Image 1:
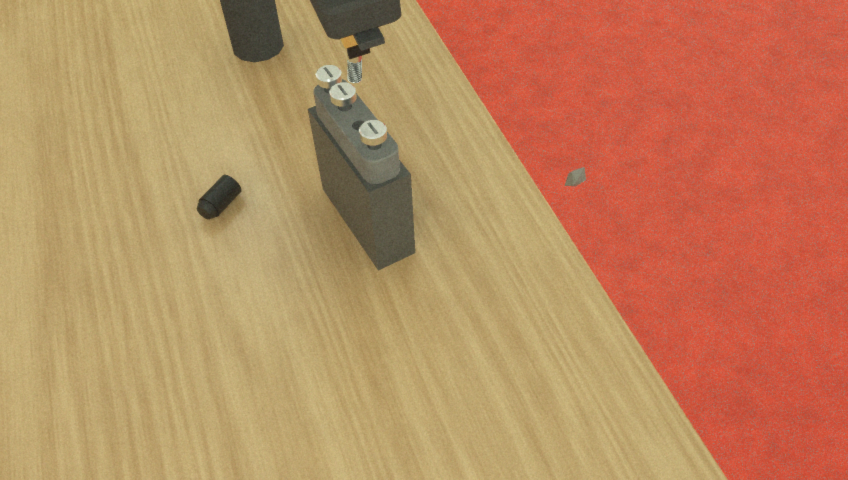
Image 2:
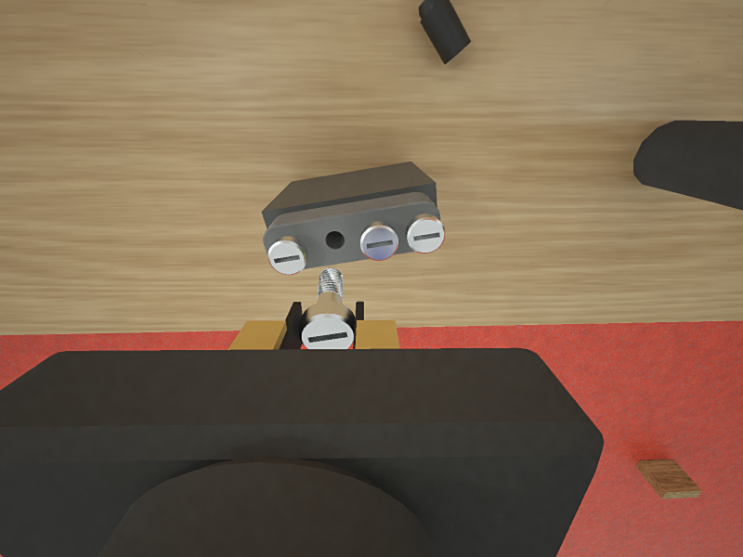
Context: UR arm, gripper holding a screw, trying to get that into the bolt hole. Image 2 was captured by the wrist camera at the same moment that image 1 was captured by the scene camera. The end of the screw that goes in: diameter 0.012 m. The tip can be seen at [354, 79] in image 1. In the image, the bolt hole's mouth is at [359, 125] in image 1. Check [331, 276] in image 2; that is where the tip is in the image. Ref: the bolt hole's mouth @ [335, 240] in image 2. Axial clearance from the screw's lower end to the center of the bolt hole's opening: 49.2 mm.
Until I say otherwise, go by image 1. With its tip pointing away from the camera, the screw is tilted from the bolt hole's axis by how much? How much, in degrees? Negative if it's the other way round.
-4
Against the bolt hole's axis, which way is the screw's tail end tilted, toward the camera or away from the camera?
away
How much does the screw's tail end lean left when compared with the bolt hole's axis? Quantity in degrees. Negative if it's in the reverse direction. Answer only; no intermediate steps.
-6
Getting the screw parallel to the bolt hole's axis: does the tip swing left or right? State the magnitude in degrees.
right, 6°
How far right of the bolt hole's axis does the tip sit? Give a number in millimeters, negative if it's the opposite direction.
1
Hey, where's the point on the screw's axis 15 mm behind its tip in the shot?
[354, 64]
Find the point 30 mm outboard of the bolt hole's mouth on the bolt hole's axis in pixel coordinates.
[356, 98]
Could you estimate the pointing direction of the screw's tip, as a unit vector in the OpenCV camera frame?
[-0.06, 0.68, 0.73]
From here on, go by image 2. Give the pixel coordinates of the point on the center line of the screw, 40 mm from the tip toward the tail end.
[328, 332]
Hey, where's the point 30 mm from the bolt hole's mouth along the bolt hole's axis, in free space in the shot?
[331, 259]
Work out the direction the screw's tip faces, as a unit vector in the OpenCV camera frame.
[-0.08, -0.56, 0.82]
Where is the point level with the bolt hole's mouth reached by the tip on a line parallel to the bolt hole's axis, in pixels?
[336, 241]
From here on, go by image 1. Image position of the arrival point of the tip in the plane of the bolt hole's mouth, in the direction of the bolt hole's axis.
[360, 124]
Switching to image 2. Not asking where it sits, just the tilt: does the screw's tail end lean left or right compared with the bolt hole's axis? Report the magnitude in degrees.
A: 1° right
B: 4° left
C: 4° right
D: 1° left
C
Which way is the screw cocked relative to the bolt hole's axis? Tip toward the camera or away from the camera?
toward
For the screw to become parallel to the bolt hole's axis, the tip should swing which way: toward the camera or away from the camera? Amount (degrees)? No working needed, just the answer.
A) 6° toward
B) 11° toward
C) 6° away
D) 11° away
C
